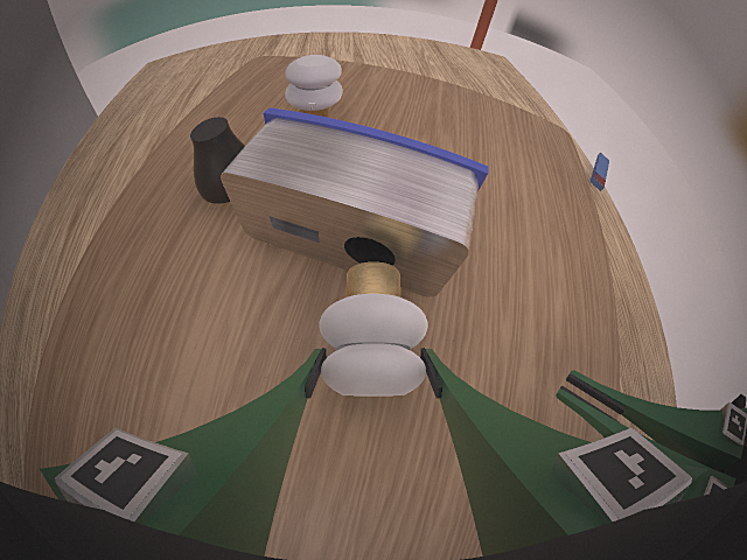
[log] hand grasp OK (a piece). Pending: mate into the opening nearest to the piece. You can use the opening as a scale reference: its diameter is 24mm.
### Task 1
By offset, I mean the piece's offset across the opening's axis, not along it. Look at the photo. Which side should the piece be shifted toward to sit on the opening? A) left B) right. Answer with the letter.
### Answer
A
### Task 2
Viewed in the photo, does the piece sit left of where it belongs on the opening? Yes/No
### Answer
No
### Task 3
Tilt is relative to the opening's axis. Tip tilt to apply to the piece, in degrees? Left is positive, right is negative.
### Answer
-18°
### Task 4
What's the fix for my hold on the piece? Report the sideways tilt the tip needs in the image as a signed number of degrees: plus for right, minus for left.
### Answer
18°
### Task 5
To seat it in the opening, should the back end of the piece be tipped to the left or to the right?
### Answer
left
